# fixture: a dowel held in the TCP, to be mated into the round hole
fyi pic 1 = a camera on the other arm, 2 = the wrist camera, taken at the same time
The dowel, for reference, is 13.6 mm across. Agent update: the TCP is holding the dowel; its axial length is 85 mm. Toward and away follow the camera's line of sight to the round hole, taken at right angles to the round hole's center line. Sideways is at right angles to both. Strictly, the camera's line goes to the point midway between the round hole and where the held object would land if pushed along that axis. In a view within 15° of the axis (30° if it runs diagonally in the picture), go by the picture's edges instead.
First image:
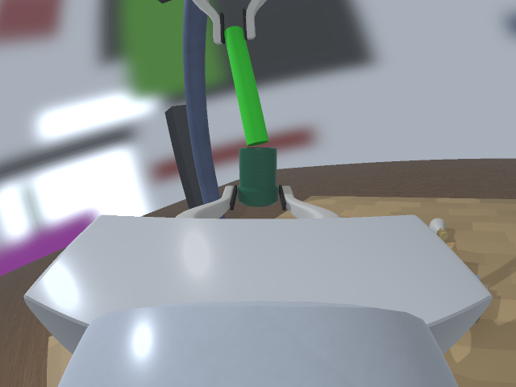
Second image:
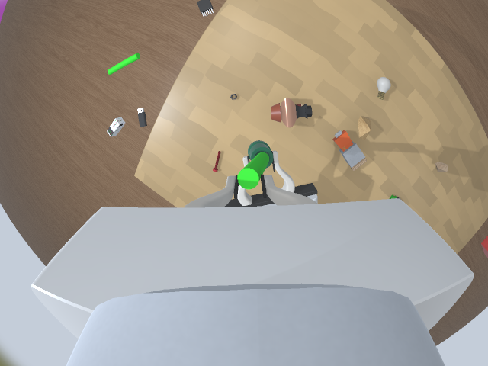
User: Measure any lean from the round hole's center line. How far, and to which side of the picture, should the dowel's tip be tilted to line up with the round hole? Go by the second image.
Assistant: 9° to the left

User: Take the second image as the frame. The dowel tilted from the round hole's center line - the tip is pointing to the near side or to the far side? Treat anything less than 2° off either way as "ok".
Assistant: far side

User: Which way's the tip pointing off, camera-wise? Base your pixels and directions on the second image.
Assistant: Away from the camera.
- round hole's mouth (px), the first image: (258, 147)
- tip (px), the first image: (258, 143)
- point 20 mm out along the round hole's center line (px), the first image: (258, 115)
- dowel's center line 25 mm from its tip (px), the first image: (249, 105)
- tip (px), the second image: (262, 159)
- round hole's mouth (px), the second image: (262, 158)
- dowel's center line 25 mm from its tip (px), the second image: (259, 163)
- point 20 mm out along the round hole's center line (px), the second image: (264, 163)
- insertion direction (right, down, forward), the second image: [-0.04, -0.36, 0.93]
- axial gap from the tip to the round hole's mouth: 3 mm
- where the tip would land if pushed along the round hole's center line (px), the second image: (262, 158)
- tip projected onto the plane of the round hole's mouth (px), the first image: (258, 147)
